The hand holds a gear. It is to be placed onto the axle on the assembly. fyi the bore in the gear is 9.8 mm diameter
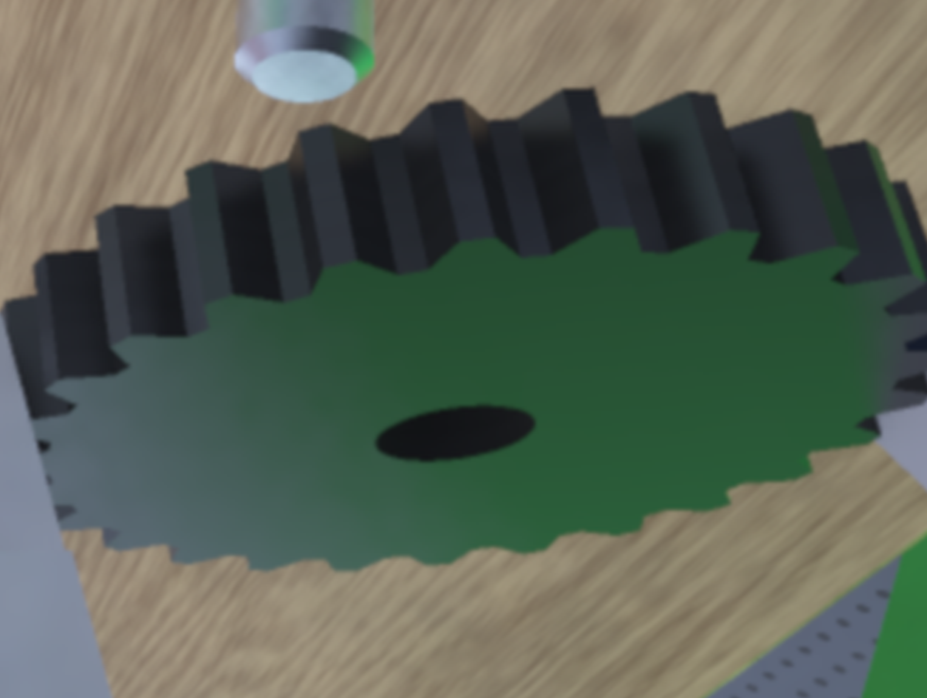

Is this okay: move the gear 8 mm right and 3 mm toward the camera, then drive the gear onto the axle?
Not yet. That move goes the wrong way. Tilt the gear's tail end 9° left, pivoting on its leading end. Shift the gear 8 mm left and 3 mm toward the camera. Then guide it straight on.
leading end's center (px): (428, 314)
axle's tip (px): (304, 76)
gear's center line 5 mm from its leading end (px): (444, 385)
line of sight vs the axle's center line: 59°
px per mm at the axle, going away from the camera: 7.4
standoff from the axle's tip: 17 mm
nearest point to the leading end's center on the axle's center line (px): (302, 294)
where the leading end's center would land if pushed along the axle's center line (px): (423, 95)
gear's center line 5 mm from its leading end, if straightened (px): (430, 385)
